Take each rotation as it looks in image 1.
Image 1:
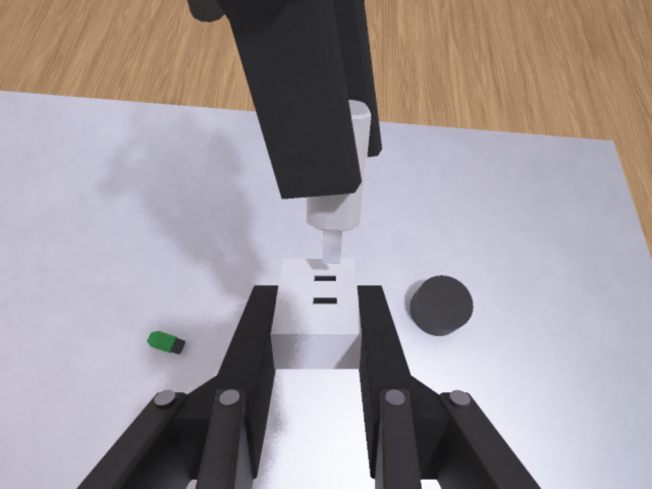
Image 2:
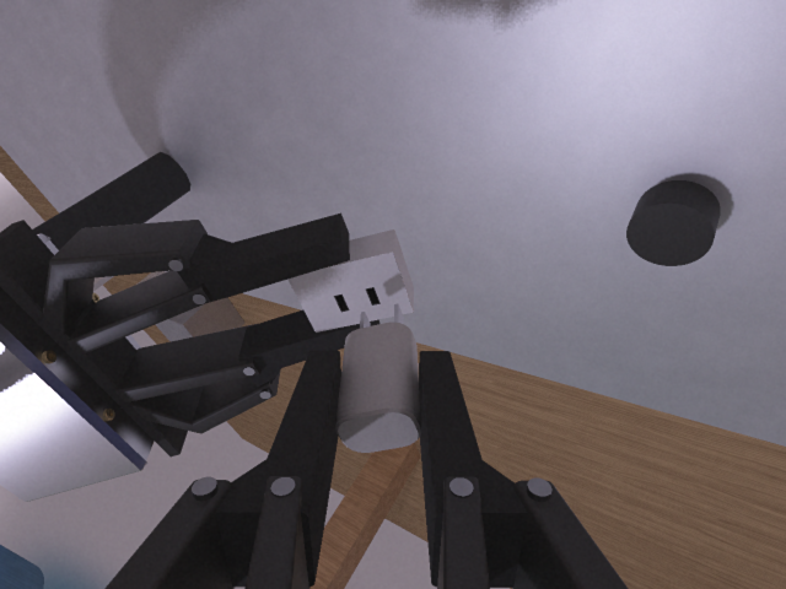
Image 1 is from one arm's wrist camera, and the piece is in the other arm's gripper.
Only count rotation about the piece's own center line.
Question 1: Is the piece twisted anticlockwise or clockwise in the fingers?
anticlockwise
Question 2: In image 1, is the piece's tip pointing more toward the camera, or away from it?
away
